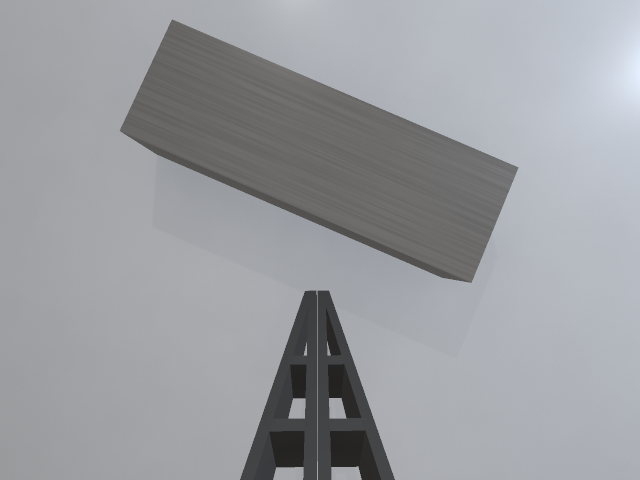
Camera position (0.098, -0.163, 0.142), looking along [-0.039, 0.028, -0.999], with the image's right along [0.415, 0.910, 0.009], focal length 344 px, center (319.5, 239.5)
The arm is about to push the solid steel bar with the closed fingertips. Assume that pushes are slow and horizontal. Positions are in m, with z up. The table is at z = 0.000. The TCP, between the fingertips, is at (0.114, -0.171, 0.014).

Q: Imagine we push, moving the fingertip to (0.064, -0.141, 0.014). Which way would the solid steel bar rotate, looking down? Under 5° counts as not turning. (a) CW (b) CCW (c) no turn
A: b

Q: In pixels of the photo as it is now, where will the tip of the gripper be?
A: (333, 148)

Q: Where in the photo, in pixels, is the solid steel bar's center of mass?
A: (319, 160)

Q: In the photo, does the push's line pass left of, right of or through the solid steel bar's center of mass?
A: Right of it
